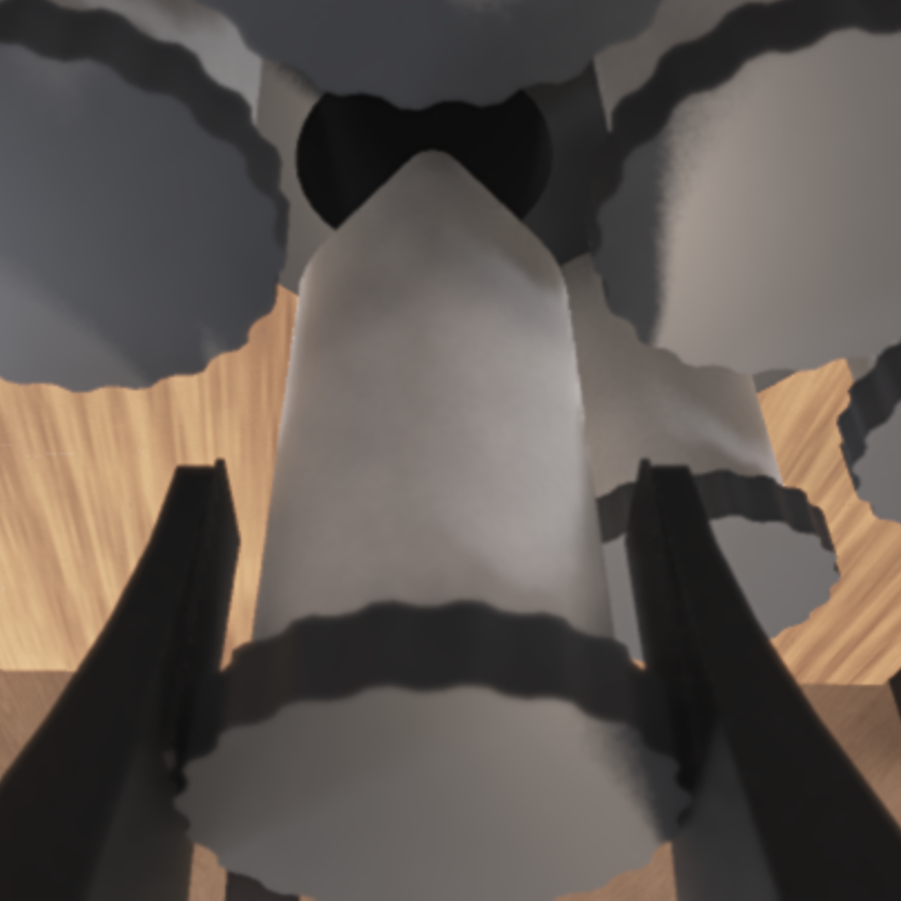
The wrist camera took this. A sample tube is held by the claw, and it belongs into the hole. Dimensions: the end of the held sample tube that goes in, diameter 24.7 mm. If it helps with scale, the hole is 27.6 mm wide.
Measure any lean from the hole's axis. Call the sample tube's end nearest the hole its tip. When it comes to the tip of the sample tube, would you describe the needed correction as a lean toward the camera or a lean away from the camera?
Toward
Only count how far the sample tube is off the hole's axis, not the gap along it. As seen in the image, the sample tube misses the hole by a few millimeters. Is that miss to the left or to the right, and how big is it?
To the right, 0.8 mm
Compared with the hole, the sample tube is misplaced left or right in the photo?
Right
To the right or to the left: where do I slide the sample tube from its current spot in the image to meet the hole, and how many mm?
To the left, 0.8 mm
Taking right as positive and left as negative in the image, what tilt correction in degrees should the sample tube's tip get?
-2°
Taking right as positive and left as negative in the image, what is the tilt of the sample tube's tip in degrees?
2°
